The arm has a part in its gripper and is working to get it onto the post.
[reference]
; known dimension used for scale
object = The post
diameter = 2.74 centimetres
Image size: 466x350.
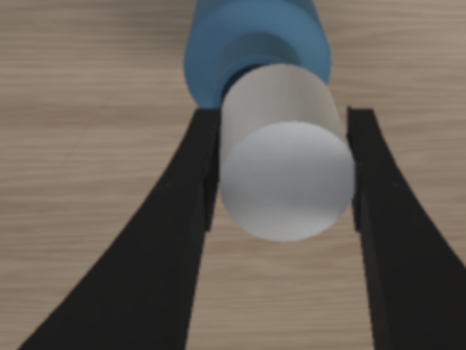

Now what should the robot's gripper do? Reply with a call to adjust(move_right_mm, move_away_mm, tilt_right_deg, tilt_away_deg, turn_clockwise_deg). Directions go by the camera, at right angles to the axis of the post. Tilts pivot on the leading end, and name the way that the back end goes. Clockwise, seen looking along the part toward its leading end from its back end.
adjust(-4.6, 0.2, -1, -1, 0)
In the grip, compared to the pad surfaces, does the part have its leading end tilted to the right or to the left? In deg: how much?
6° left
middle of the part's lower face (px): (278, 116)
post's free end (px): (260, 100)
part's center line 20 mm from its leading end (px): (284, 157)
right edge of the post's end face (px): (305, 95)
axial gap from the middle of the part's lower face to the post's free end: 11 mm
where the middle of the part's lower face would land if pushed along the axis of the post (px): (276, 98)
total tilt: 2°
